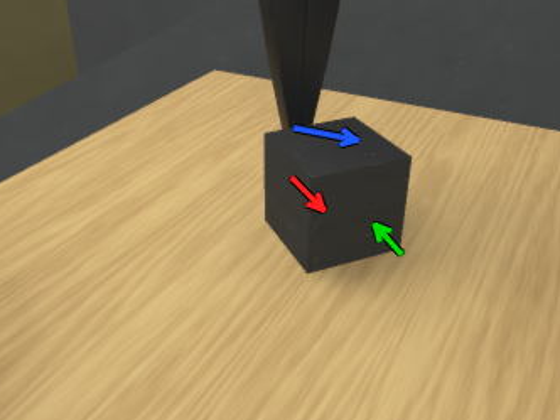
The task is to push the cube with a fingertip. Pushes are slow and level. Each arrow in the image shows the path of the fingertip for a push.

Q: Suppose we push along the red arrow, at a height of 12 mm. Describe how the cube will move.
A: It slides along with almost no turn.
